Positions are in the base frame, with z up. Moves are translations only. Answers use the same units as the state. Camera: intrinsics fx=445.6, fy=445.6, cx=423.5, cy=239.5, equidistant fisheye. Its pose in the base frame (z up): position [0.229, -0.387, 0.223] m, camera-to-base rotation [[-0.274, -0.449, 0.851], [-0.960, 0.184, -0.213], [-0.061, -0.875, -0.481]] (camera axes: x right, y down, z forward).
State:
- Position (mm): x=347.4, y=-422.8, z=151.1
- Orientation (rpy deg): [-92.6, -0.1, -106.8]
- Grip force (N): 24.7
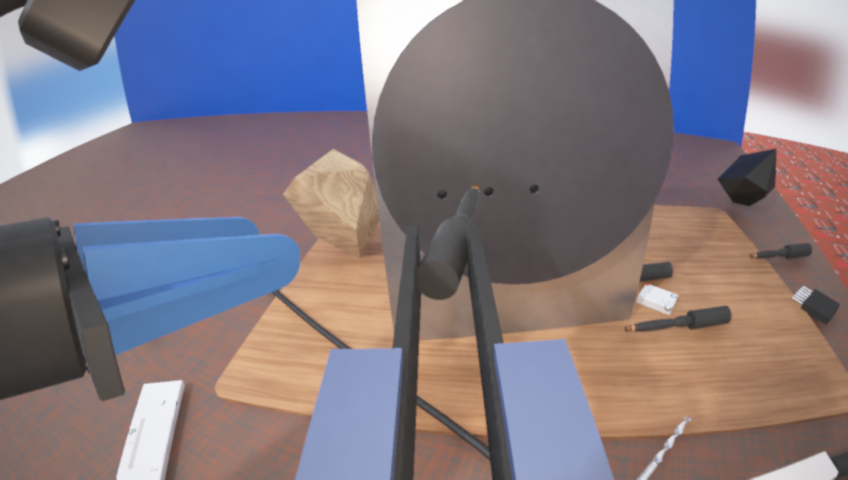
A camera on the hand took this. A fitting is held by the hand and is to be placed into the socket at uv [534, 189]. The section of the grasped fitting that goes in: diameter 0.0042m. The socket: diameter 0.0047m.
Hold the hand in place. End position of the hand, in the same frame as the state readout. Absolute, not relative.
x=347.4, y=-422.8, z=151.1
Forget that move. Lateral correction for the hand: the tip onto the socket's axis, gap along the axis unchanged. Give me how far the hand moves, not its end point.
x=-7.7, y=-30.6, z=-8.9
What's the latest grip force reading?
24.7 N
